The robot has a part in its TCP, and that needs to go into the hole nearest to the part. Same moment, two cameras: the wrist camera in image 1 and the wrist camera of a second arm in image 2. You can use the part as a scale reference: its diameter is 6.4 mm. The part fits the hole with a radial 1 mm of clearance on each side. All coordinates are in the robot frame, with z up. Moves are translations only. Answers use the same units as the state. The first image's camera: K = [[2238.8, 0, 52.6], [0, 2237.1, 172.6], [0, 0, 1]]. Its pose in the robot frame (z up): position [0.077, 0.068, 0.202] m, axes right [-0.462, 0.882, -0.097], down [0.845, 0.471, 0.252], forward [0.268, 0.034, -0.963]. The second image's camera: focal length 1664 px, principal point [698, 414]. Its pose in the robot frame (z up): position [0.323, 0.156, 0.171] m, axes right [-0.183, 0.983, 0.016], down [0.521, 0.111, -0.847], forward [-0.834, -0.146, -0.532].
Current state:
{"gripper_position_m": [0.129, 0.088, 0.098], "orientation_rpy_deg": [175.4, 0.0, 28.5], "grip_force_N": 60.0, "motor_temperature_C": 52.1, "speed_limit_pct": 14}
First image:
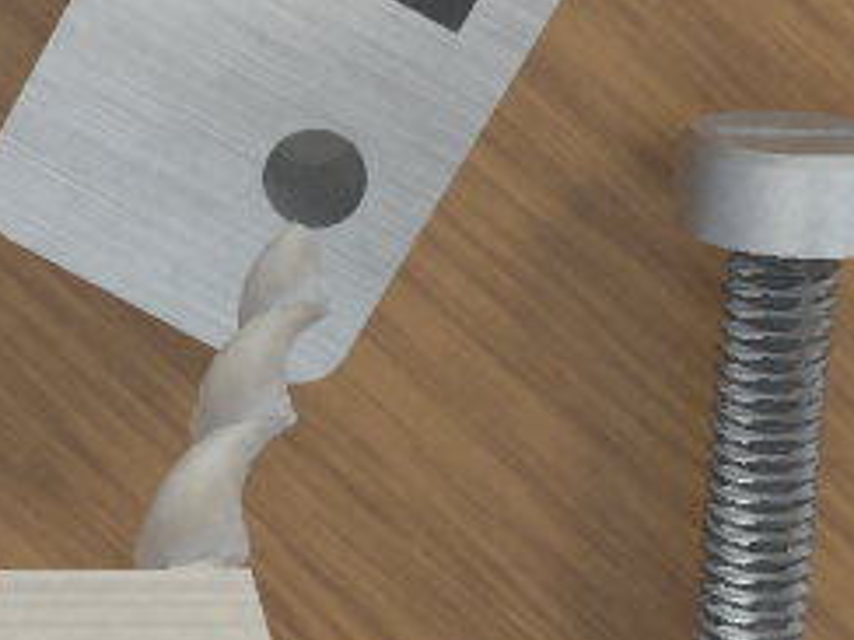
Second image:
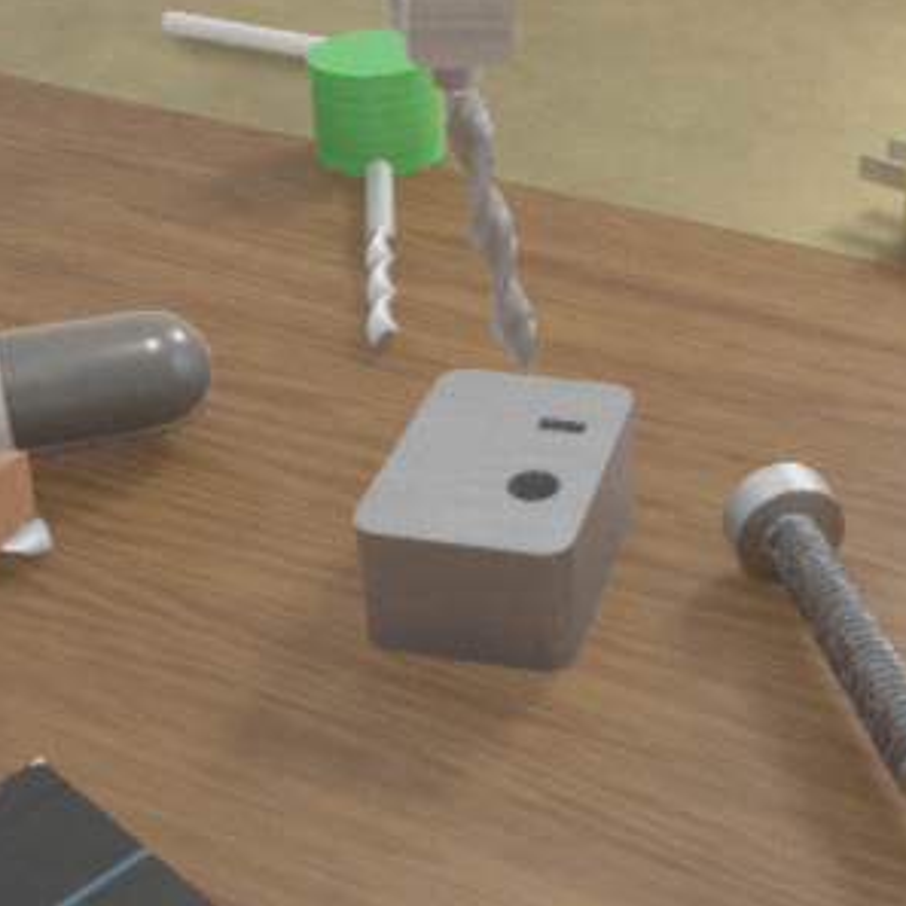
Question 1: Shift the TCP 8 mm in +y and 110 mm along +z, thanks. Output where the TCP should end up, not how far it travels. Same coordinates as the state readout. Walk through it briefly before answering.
Now at [0.129, 0.088, 0.098]
Move by [0.000, 0.008, 0.110]
x: 0.129 + 0.000 = 0.129
y: 0.088 + 0.008 = 0.096
z: 0.098 + 0.110 = 0.208
=> [0.129, 0.096, 0.208]
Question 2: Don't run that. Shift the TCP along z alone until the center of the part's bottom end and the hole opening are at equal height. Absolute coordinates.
[0.129, 0.088, 0.074]
